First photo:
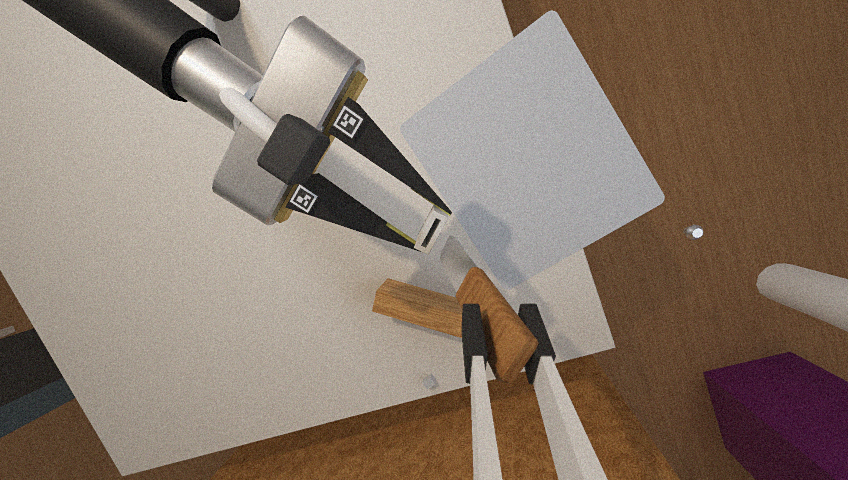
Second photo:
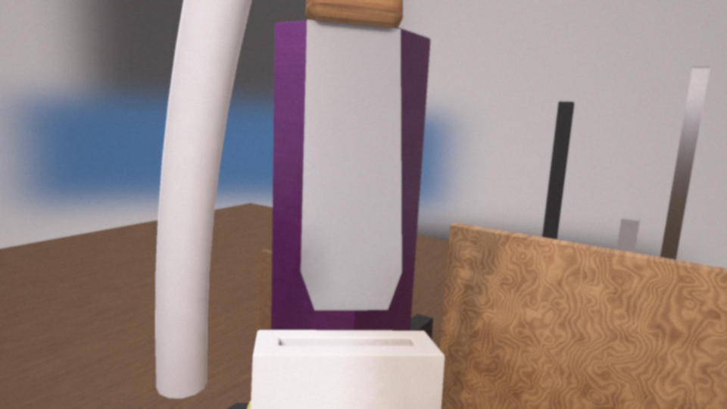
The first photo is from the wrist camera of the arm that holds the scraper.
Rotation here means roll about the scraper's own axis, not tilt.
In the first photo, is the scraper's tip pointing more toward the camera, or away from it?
Away
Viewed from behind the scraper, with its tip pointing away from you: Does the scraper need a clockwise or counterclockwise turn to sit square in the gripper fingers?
Counterclockwise
